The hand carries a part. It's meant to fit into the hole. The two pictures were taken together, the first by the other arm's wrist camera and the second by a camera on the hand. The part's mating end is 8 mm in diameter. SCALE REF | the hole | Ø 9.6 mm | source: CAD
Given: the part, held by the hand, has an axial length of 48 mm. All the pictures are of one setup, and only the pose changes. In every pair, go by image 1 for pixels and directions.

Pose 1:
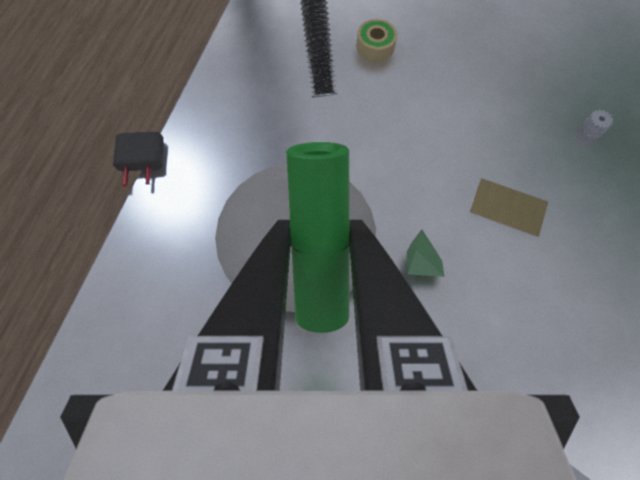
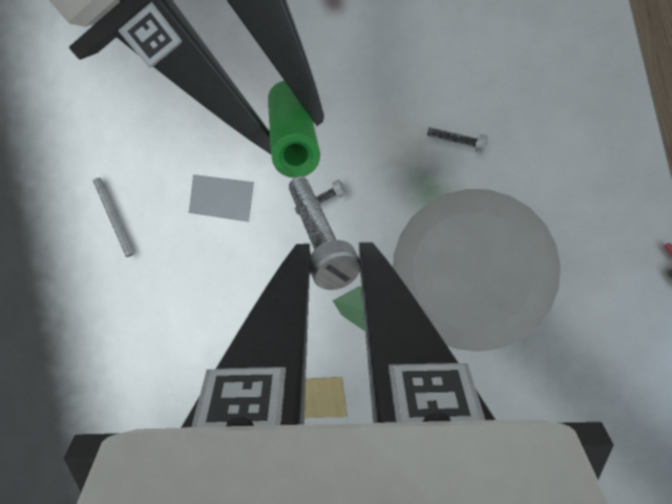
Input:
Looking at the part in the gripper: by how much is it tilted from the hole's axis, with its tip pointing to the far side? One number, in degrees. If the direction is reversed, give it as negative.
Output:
-9

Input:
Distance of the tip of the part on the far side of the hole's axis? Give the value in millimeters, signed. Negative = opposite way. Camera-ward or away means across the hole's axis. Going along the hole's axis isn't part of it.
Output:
+3.1

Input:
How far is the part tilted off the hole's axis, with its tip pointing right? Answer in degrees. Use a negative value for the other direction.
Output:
+6
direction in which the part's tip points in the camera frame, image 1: [0.12, 0.96, 0.26]

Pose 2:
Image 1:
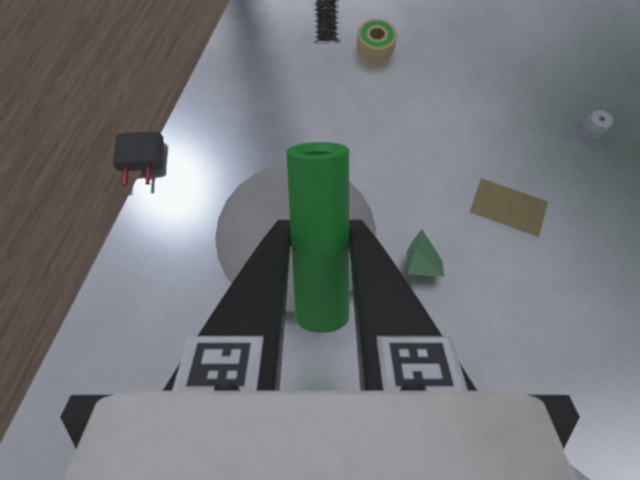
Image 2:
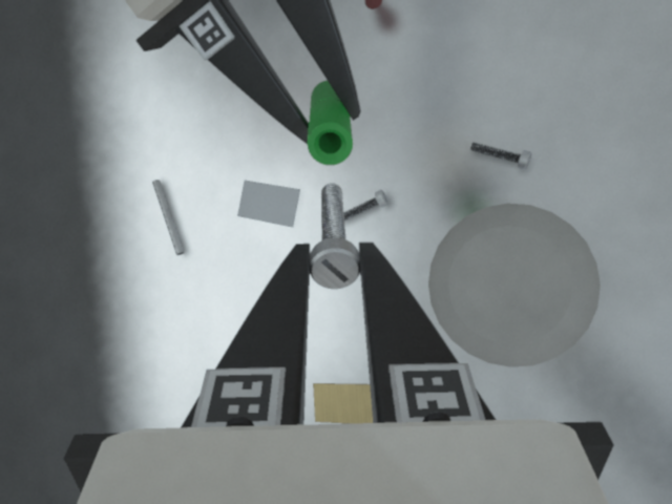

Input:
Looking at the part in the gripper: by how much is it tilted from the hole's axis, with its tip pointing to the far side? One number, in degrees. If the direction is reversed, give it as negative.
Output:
-1

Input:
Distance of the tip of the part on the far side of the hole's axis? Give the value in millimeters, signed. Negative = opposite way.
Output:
+5.6

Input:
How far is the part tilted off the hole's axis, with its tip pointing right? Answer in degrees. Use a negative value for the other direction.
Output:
0
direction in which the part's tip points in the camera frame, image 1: [0.02, 0.92, 0.40]
